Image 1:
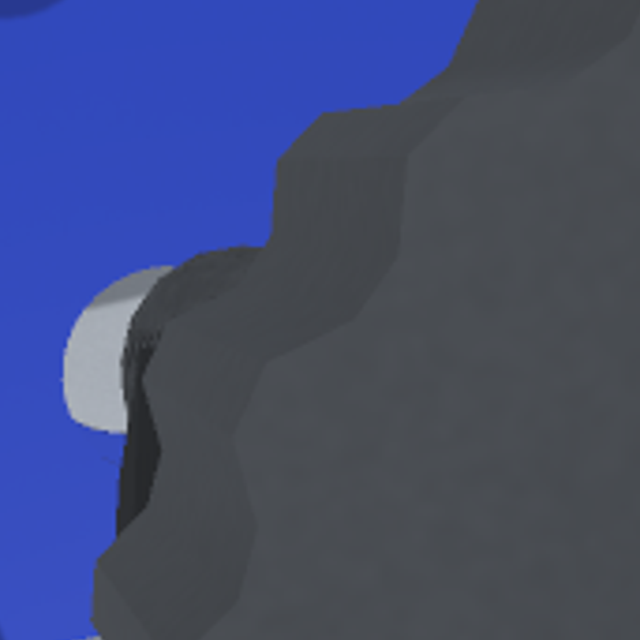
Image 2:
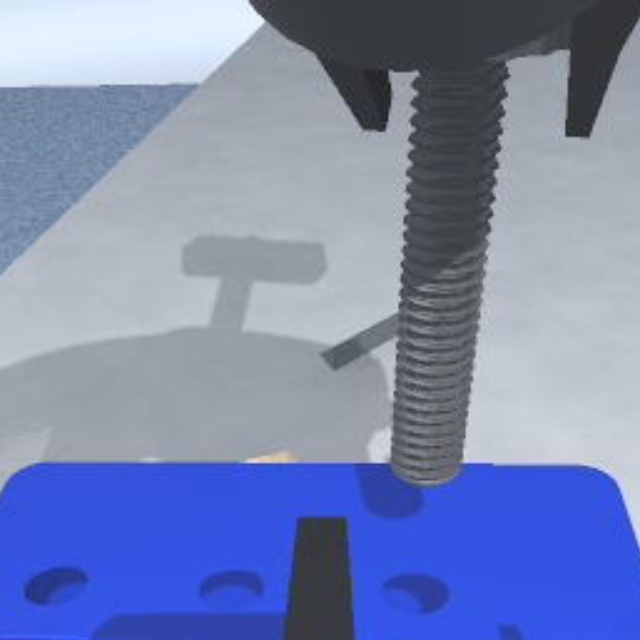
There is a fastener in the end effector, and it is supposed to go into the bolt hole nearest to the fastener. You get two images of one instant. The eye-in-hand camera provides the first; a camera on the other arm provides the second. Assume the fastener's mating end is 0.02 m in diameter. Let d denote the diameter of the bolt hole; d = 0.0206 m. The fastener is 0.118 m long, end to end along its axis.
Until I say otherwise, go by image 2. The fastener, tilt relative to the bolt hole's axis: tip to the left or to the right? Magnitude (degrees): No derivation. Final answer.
1° left

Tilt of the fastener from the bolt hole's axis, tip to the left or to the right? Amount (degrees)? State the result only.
1° left

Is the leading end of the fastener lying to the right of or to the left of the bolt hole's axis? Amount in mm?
0.6 mm right

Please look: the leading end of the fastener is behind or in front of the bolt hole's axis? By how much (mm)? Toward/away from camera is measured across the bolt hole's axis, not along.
3.8 mm behind
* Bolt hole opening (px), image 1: [168, 373]
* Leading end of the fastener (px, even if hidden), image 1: [243, 370]
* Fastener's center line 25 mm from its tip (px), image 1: [311, 402]
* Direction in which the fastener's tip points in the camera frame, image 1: [-0.02, -0.17, 0.99]
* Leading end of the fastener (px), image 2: [425, 466]
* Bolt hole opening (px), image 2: [414, 591]
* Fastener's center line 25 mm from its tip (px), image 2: [432, 384]
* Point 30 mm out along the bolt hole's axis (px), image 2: [420, 511]
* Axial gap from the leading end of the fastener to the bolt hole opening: 42.5 mm
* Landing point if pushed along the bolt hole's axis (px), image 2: [417, 583]
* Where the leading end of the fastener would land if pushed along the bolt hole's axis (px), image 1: [169, 333]
